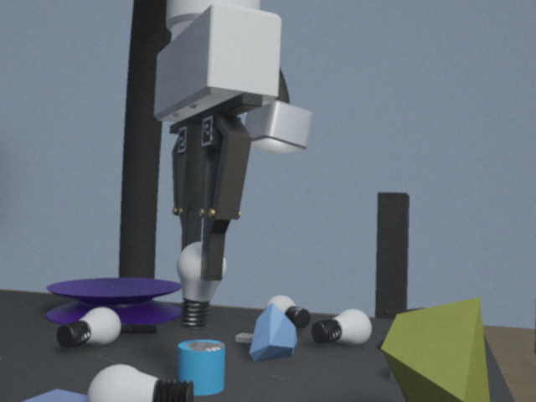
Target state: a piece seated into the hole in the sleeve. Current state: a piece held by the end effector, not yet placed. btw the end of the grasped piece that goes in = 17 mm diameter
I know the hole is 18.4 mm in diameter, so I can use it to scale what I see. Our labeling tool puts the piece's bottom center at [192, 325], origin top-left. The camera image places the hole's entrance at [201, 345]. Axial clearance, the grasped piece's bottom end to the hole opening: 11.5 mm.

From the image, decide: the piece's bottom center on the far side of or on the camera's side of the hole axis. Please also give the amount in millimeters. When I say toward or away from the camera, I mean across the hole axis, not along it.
Unclear from this view: probably between 3.0 mm to the camera's side and 8.0 mm to the far side. I'd look again from closer, or from another side.

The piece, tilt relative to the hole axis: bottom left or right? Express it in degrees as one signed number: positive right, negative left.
-7

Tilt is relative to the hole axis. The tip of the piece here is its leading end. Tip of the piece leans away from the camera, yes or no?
Yes

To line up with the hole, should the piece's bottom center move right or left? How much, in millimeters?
right, 5.5 mm
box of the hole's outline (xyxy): [185, 341, 217, 349]
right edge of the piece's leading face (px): [205, 327]
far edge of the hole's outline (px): [201, 341]
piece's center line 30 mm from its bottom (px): [200, 275]
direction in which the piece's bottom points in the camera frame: [-0.15, 0.99, 0.05]
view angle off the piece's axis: 74°
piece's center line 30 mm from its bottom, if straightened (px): [194, 274]
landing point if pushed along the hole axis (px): [192, 345]
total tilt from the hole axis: 8°
